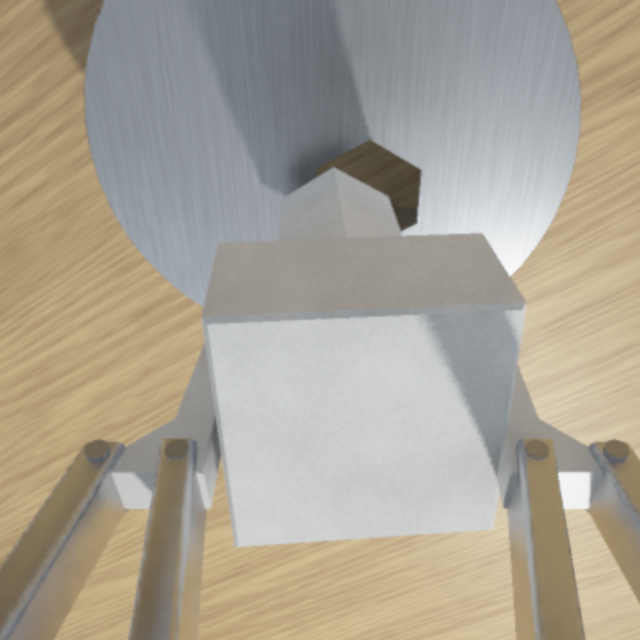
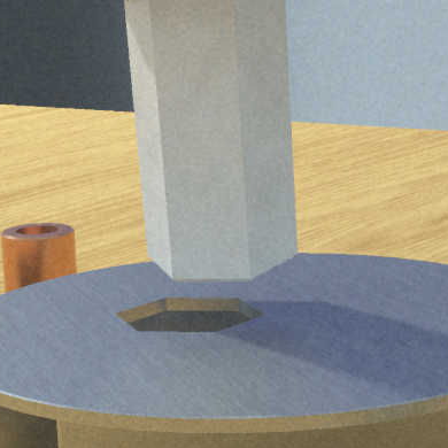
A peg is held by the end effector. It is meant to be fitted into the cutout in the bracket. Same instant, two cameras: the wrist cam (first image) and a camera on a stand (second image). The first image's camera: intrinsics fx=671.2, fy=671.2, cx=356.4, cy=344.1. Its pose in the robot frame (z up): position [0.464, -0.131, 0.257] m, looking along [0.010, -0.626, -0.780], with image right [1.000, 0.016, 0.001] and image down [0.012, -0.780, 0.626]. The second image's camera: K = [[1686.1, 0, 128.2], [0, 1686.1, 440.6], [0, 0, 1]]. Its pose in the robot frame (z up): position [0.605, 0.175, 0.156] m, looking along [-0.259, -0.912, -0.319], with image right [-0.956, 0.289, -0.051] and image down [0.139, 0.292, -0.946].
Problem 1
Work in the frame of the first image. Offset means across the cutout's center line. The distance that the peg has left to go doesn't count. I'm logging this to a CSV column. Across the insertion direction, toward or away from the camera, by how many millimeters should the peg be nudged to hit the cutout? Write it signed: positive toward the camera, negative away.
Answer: 4

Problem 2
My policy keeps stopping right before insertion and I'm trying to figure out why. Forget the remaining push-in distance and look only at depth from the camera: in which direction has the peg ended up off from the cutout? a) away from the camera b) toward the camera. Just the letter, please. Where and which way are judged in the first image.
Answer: a
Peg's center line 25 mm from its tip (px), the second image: (215, 168)
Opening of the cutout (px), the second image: (189, 314)
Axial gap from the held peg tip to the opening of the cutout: 13 mm
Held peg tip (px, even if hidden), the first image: (334, 226)
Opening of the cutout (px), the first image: (368, 196)

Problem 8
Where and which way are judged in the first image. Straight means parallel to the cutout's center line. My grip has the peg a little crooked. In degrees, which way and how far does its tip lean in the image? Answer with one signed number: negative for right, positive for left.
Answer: 5°

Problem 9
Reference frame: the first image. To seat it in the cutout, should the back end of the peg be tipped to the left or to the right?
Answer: left
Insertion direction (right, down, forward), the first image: [0.00, -0.63, 0.78]
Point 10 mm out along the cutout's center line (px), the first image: (368, 210)

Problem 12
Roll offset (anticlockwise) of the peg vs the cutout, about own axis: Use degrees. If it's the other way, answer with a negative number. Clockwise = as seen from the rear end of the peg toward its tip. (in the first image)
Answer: +1
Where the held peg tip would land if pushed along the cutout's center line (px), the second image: (223, 305)

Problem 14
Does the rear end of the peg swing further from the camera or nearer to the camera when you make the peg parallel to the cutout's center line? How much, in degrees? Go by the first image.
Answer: 7° further

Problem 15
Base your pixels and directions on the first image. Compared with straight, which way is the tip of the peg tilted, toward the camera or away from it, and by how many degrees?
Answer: Away from the camera, 7°
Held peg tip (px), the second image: (222, 258)
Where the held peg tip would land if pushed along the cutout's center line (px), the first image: (335, 208)

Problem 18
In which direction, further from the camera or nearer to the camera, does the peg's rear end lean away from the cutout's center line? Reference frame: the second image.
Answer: Nearer
